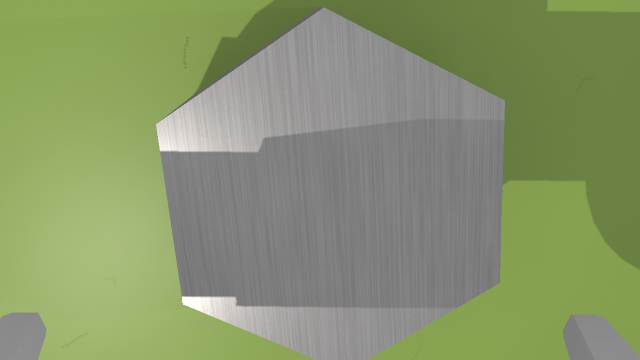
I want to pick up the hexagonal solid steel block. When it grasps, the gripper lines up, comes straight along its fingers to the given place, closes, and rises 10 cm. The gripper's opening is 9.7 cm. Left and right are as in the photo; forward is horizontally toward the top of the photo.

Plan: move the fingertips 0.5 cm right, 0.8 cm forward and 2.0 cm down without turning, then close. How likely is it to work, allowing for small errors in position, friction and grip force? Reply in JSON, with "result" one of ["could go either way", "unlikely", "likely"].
{"result": "could go either way"}

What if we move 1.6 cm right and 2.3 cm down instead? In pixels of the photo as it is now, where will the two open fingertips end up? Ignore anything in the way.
[160, 266] and [594, 268]

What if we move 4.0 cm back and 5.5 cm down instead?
[143, 344] and [472, 345]

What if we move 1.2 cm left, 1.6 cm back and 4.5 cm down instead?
[81, 284] and [445, 286]
